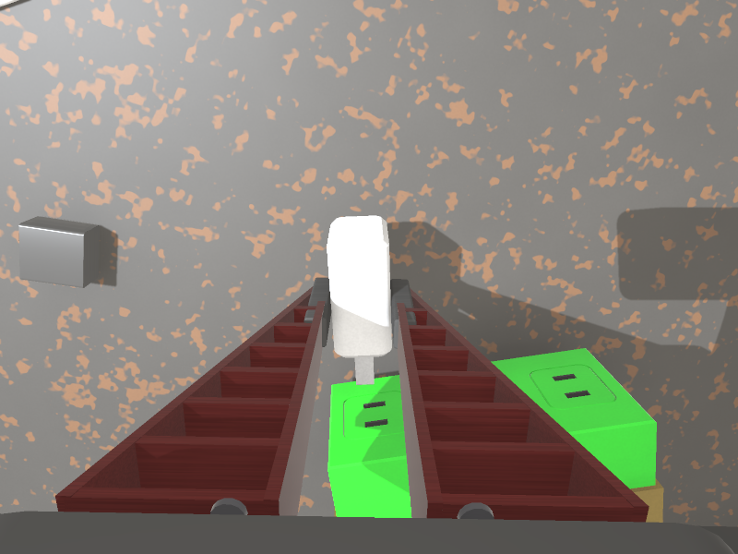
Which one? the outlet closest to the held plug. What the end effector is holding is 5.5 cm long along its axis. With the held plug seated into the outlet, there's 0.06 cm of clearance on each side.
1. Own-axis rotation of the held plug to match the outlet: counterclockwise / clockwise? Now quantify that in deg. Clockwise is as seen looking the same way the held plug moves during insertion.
2.5 degrees counterclockwise

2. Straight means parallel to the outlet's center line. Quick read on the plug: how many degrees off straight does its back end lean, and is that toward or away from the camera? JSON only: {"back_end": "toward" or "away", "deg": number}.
{"back_end": "toward", "deg": 5.6}

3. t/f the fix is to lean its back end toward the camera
false

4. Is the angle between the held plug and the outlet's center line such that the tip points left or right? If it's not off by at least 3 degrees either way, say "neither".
left

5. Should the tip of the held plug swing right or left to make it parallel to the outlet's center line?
right

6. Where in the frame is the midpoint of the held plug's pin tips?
(365, 374)

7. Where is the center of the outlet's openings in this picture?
(375, 413)

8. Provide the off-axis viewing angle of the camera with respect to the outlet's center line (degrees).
58.5

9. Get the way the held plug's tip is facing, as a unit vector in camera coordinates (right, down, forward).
[0.04, 0.92, 0.40]

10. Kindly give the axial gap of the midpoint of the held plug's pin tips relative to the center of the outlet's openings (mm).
16.7

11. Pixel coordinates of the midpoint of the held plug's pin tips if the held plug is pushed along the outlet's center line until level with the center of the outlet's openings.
(371, 414)
